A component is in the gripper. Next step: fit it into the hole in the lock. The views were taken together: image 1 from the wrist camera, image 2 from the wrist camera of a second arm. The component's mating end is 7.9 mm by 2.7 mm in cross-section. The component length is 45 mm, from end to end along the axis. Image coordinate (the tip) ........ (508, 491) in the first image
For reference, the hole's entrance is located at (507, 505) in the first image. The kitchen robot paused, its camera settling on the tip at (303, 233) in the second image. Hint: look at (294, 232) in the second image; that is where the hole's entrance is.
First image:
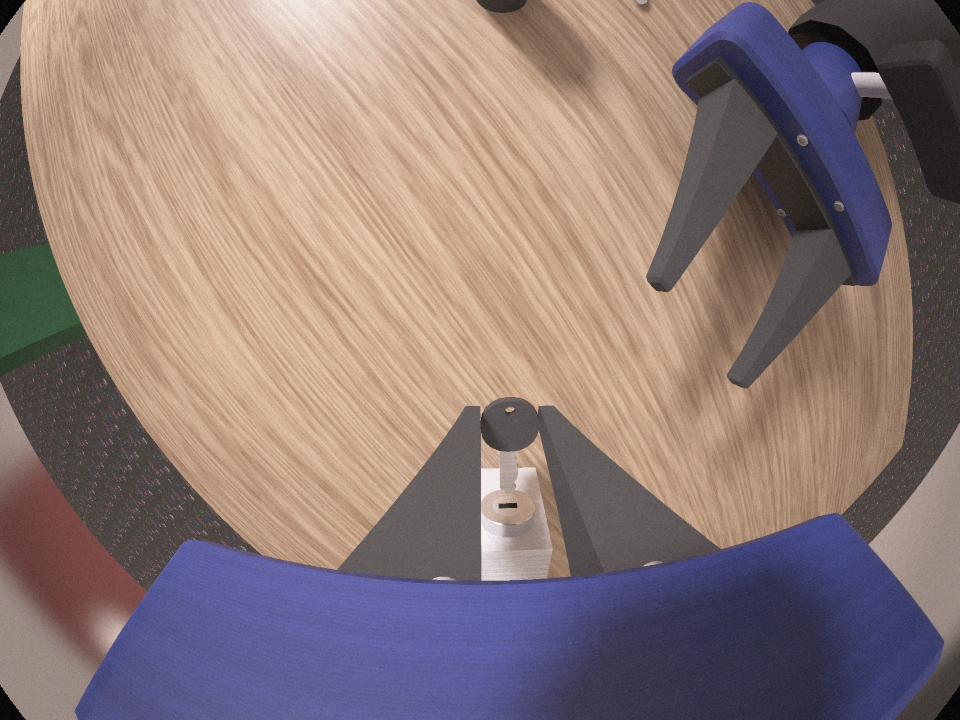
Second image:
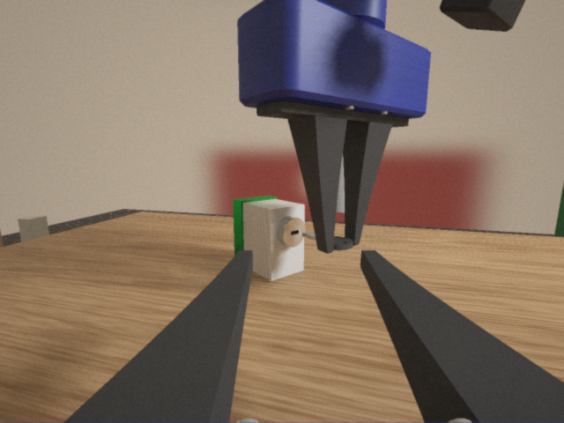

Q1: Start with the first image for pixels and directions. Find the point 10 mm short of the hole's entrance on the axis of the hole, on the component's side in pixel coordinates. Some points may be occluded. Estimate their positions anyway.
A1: (508, 489)
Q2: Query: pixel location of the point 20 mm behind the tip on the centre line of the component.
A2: (509, 453)
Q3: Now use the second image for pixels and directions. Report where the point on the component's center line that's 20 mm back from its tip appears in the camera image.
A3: (321, 238)
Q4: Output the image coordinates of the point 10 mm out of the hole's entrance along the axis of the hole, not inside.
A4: (303, 235)
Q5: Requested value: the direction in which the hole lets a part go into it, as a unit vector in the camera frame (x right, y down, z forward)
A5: [-0.63, -0.14, 0.76]
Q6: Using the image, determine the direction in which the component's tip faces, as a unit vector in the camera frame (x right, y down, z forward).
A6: [-0.65, -0.14, 0.75]
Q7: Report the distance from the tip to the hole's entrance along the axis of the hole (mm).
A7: 9.9 mm
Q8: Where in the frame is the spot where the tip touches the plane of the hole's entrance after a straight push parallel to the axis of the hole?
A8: (294, 231)
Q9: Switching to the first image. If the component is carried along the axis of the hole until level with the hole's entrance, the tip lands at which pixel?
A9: (507, 507)
